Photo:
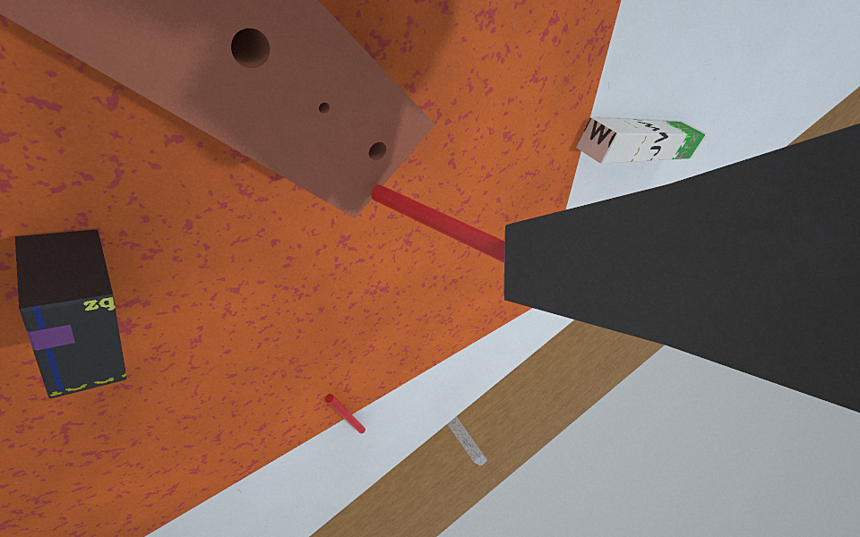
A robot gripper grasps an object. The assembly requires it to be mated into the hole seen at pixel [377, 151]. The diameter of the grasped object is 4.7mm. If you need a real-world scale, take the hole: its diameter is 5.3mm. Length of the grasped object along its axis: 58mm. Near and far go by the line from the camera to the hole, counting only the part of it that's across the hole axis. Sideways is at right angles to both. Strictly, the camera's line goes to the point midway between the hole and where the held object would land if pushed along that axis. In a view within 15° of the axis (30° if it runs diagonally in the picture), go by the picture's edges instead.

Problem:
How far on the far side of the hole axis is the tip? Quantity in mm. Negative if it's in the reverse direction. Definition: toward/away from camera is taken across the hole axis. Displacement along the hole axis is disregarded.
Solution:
8
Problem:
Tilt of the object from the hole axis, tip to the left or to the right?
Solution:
left
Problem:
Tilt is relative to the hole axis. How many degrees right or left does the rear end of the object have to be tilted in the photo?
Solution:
17° left.
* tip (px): (377, 192)
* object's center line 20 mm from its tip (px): (431, 218)
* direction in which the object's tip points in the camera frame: [-0.76, -0.41, 0.50]
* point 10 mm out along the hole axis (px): (396, 170)
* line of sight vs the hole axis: 41°
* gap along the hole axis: 2 mm
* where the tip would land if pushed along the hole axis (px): (373, 188)
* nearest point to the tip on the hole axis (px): (381, 155)
